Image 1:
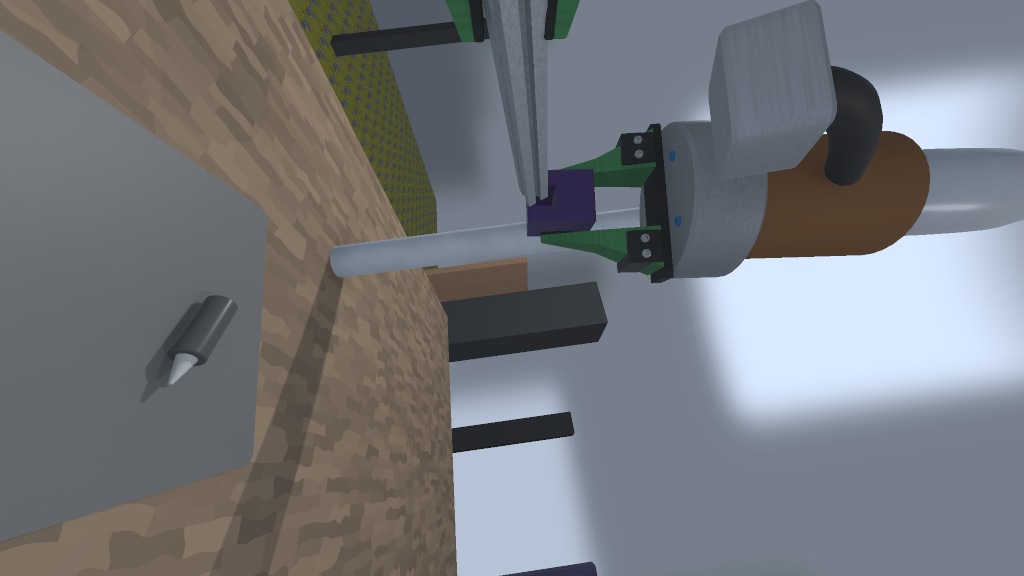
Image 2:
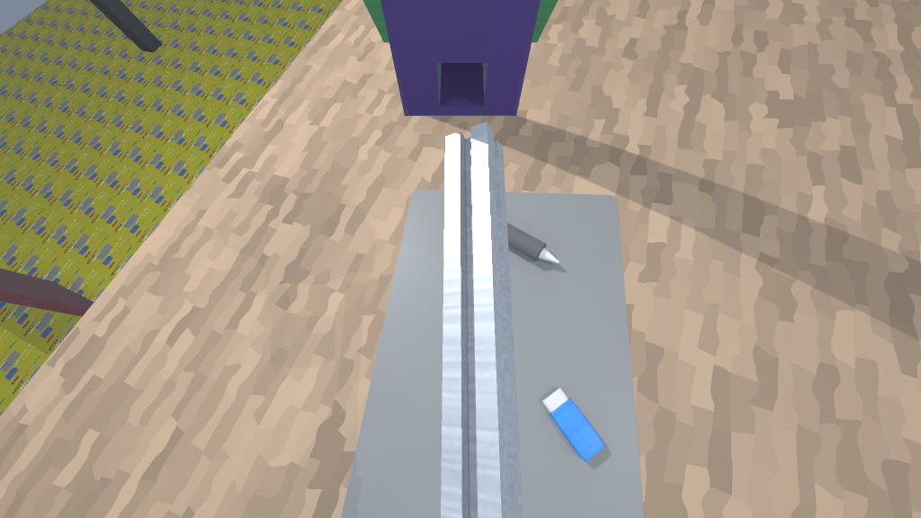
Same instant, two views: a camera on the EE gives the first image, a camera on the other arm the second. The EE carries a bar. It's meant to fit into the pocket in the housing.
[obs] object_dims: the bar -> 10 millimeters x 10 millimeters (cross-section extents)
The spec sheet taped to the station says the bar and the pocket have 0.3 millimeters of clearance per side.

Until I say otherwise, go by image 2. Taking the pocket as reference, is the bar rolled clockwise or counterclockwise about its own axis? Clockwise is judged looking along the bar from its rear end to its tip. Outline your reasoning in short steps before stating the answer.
Across its tip, its midline runs from x=455, y=149 to x=495, y=136
Matched to the pocket, that would run from x=453, y=142 to x=496, y=142
So it's rolled about 27° counterclockwise
=> Counterclockwise
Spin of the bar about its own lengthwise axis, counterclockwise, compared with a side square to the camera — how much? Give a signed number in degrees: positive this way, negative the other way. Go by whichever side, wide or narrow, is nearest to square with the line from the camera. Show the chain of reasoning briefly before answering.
Across its tip, its midline runs from x=455, y=149 to x=495, y=136
Square to the camera, that would run from x=453, y=143 to x=496, y=141
So it's rolled about 24° counterclockwise
=> +24
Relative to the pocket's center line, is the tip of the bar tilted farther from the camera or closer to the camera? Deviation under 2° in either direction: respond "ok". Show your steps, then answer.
If it were straight, the bar would be seen about 47° from end-on
It's seen about 52° from end-on
Its rear end leans 52 - 47 = 5° farther from the camera, so its tip points closer to the camera
=> Closer
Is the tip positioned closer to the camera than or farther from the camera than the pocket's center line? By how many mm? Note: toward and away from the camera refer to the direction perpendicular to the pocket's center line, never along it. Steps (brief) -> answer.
Image 2: tip at x=474, y=142, pocket at x=462, y=86
Image 1: tip at x=533, y=193, pocket at x=545, y=195
Let g be the gap along the axis, d the offset away from image 2's camera, and s the offset to the right in image 2
s ≈ 2.7 mm
In image 2 it looks 11.4 mm out along the axis: 0.62 g + 0.78 d - 0.02 s = 11.4
In image 1 it looks -5.9 mm across the axis (right is positive): -0.97 d + 0.23 s = -5.9
Solving: g = 10.0 mm, d = 6.7 mm
=> 6.7 mm farther
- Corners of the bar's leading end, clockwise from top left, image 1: x=519, y=189, x=537, y=179, x=547, y=196, x=529, y=206
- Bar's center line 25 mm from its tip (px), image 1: x=530, y=167
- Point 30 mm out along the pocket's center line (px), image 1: x=550, y=166
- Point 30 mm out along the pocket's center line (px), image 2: x=462, y=202
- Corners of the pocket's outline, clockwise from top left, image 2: x=436, y=63, x=487, y=63, x=484, y=105, x=439, y=105
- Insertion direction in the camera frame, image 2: [0.00, -0.93, 0.38]
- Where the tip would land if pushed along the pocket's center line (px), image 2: x=474, y=110
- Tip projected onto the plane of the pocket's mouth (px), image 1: x=532, y=201
